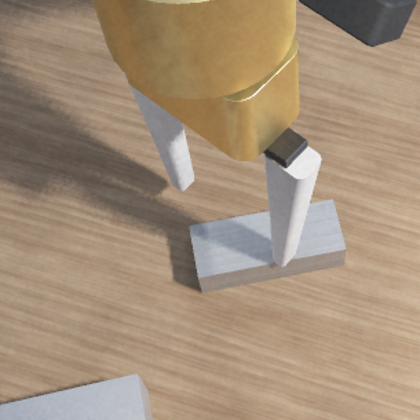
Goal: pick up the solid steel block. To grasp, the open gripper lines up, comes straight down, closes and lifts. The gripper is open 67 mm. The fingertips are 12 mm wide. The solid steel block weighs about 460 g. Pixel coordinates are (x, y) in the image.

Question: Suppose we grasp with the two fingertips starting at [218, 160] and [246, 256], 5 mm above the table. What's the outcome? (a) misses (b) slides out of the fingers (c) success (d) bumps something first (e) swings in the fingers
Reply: d
